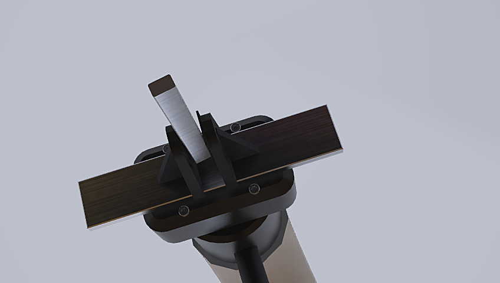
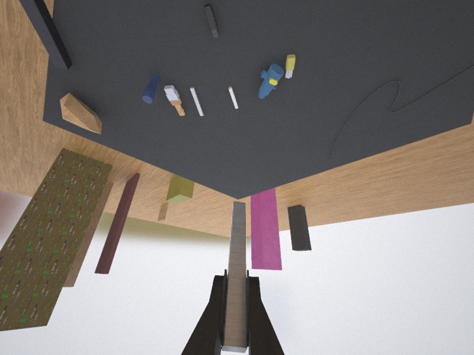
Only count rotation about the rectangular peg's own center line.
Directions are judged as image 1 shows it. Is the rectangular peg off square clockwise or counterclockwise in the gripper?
counterclockwise
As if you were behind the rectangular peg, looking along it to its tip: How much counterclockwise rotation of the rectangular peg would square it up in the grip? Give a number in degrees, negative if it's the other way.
10
